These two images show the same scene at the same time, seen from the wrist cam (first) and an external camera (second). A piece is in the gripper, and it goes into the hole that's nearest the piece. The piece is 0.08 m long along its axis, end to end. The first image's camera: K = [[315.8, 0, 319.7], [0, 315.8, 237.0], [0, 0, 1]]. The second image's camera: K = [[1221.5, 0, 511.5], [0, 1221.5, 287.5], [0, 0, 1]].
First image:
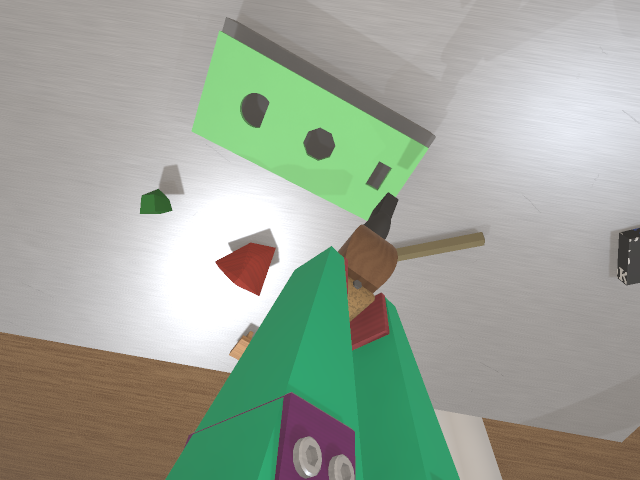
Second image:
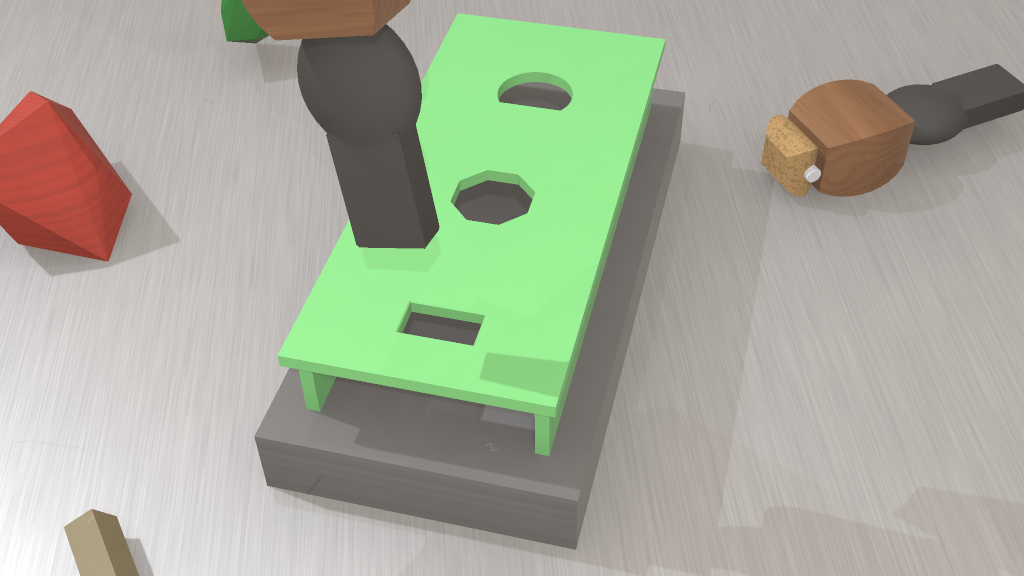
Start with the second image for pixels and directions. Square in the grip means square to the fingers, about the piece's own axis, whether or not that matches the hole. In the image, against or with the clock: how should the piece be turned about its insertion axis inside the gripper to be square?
with the clock
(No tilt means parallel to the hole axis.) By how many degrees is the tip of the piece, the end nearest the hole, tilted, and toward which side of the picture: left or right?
7° to the right
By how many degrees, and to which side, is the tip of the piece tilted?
7° to the right
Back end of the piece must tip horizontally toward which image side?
Right
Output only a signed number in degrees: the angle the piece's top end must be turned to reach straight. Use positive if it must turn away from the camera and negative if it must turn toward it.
-15
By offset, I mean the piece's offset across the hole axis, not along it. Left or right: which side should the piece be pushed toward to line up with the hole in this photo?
right
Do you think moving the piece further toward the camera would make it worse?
Yes
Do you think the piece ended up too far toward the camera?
Yes
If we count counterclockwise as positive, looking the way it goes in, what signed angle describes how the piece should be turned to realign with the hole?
4°
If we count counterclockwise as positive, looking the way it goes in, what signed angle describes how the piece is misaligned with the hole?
-4°
